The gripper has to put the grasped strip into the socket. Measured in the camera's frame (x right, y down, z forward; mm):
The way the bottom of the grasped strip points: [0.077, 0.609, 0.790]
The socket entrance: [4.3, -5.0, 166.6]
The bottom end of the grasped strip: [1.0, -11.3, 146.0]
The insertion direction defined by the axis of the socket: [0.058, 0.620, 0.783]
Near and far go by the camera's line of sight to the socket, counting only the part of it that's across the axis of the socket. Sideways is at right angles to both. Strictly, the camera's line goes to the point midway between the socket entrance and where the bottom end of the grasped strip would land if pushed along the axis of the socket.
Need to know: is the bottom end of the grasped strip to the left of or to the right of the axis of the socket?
left
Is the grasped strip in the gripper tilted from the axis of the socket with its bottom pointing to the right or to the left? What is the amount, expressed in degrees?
1° right
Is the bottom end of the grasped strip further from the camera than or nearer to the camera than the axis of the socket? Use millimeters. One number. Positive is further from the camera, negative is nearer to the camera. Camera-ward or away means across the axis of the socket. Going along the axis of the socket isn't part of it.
-7.8
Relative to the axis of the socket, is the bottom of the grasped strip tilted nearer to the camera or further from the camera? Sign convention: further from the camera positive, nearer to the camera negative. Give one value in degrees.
1
